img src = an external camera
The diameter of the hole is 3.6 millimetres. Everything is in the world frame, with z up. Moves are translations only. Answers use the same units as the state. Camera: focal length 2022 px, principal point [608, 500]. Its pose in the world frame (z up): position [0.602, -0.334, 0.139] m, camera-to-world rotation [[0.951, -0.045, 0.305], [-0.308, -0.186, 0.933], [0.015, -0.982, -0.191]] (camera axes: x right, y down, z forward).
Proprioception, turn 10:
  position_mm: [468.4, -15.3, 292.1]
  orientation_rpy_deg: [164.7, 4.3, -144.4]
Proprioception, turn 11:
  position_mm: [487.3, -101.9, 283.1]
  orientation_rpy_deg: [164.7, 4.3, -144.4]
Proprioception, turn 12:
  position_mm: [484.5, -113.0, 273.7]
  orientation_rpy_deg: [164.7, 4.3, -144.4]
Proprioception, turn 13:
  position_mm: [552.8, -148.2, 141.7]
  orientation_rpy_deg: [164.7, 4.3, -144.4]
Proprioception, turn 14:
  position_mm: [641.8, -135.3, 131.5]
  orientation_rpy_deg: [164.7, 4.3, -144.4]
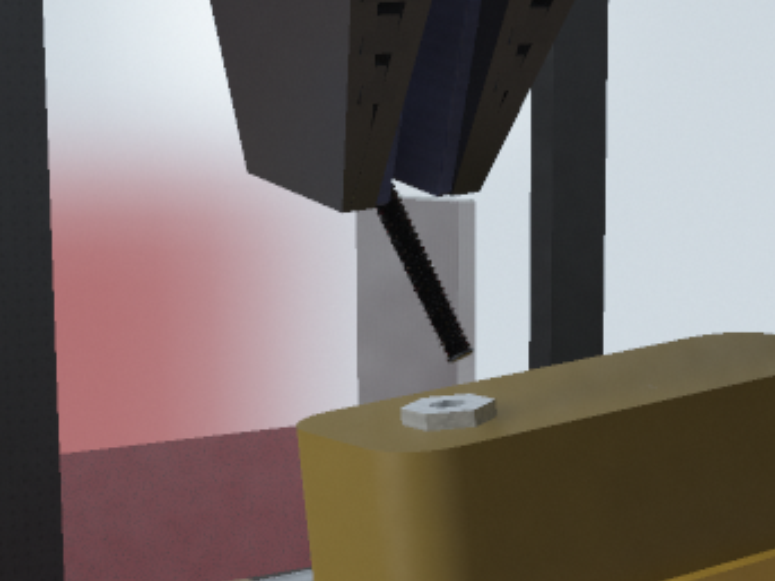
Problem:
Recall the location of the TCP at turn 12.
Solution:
[484.5, -113.0, 273.7]

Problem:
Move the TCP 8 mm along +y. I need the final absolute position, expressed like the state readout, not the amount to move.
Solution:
[641.8, -127.3, 131.5]

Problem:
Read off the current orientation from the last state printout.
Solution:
[164.7, 4.3, -144.4]
